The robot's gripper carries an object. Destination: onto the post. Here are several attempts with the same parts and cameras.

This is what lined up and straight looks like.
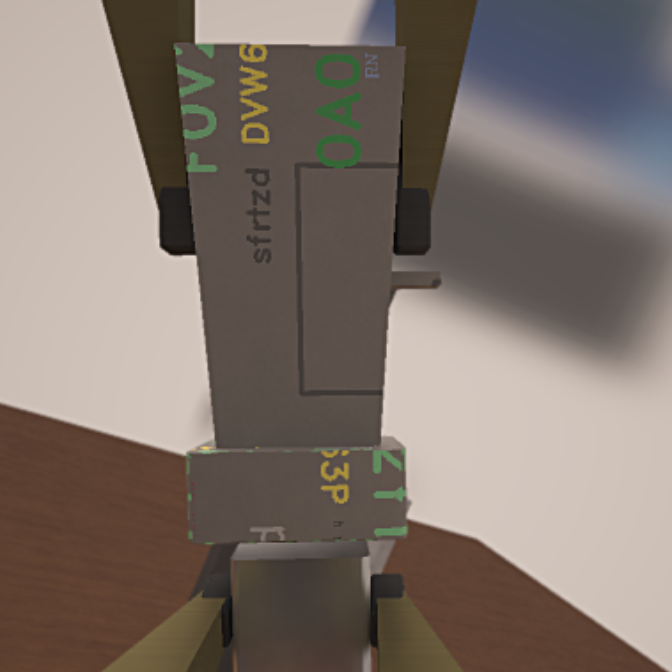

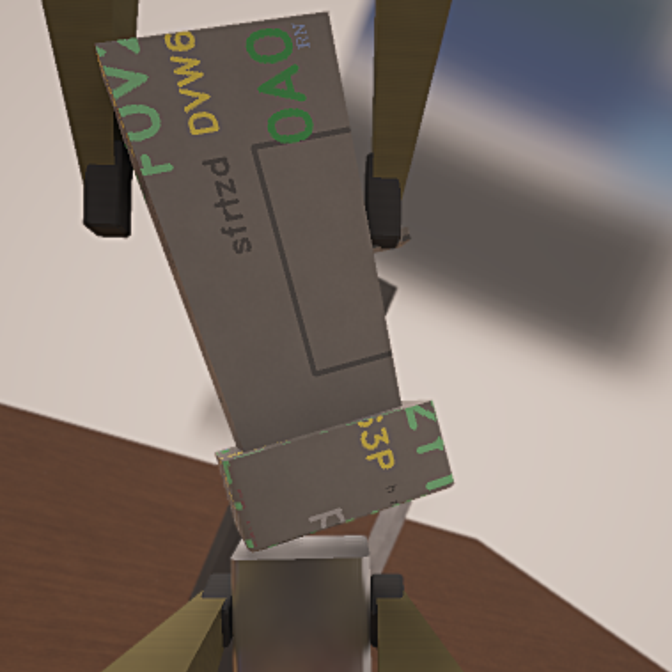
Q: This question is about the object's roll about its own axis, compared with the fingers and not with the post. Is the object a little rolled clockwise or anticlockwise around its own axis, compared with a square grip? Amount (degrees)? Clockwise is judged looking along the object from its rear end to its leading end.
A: Anticlockwise, 13°
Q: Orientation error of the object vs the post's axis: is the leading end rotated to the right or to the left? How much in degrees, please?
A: Right, 15°
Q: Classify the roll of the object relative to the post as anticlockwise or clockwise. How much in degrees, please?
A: Anticlockwise, 13°
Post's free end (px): [302, 547]
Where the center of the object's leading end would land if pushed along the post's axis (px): [339, 548]

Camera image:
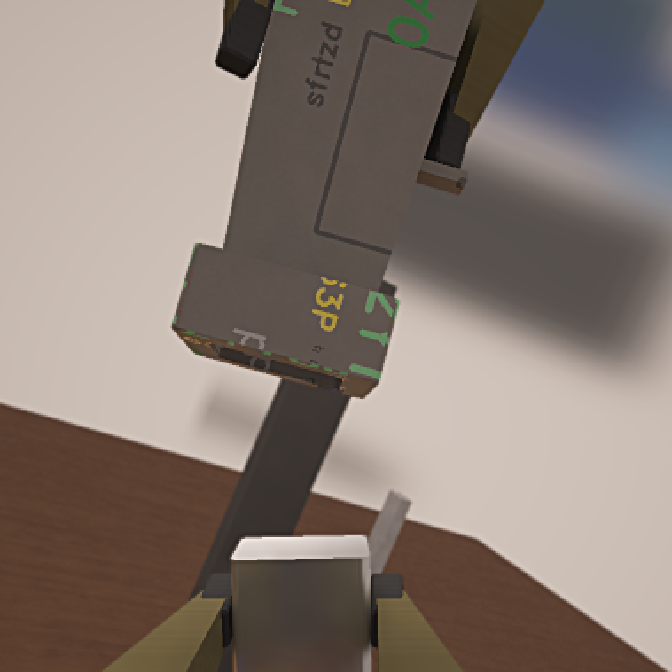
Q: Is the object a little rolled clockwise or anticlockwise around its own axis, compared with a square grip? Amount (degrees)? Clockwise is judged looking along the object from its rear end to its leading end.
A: Clockwise, 21°
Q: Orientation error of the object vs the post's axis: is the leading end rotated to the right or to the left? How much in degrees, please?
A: Left, 16°
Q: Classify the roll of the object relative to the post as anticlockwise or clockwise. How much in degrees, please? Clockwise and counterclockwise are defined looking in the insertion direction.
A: Anticlockwise, 2°
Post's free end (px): [302, 547]
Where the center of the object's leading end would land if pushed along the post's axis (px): [281, 542]

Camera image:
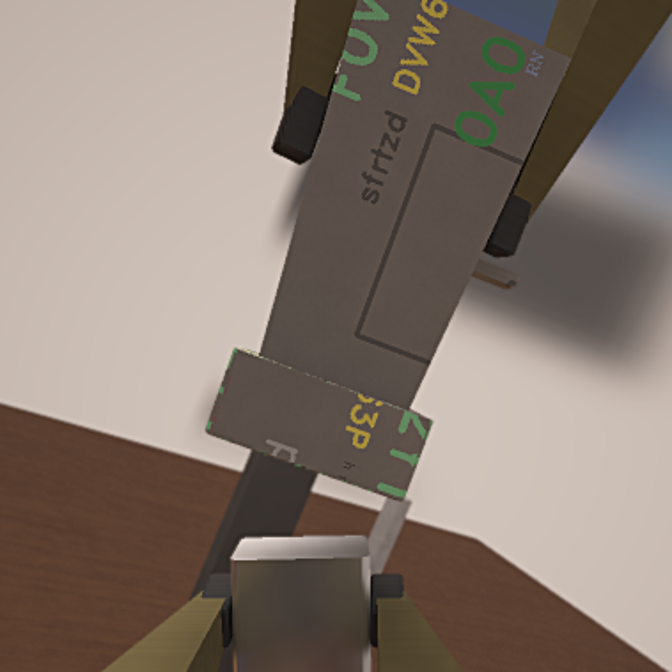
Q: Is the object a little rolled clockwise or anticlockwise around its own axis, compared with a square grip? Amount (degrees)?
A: Clockwise, 14°
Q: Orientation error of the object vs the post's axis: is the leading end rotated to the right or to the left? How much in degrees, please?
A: Left, 21°
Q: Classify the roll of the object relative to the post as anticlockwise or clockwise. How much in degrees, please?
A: Anticlockwise, 3°
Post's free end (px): [302, 547]
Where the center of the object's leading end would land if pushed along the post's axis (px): [306, 542]

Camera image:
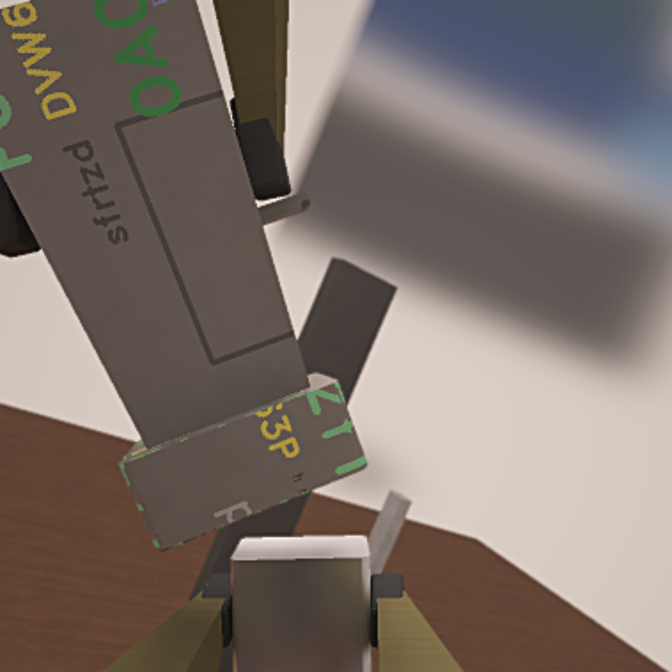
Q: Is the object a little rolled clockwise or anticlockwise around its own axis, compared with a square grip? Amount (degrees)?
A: Anticlockwise, 14°
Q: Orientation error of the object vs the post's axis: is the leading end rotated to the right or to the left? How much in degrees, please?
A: Right, 20°
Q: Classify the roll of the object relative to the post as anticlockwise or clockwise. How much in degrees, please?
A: Anticlockwise, 8°
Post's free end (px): [302, 547]
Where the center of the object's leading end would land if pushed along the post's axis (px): [262, 552]

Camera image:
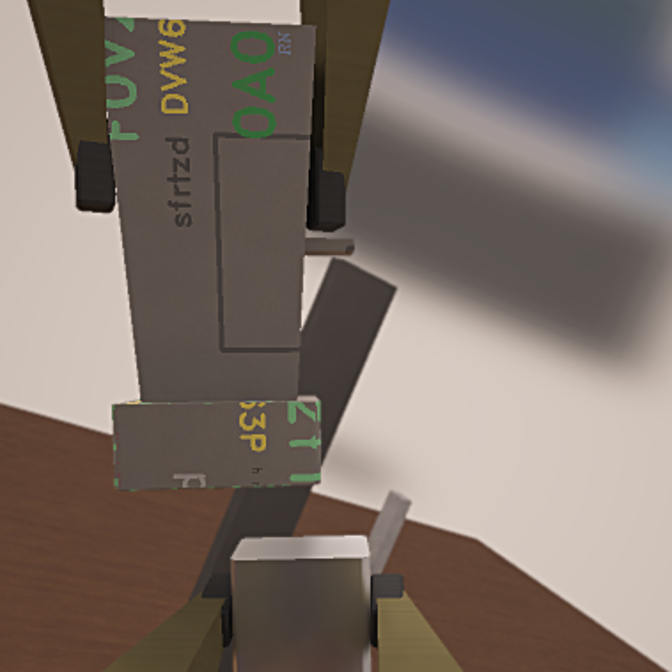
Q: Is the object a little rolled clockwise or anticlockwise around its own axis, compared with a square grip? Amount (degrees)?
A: Clockwise, 18°
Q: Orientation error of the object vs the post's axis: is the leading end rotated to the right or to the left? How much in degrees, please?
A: 0°
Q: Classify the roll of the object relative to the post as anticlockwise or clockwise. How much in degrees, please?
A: Anticlockwise, 3°
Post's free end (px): [302, 547]
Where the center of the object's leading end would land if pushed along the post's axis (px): [227, 537]
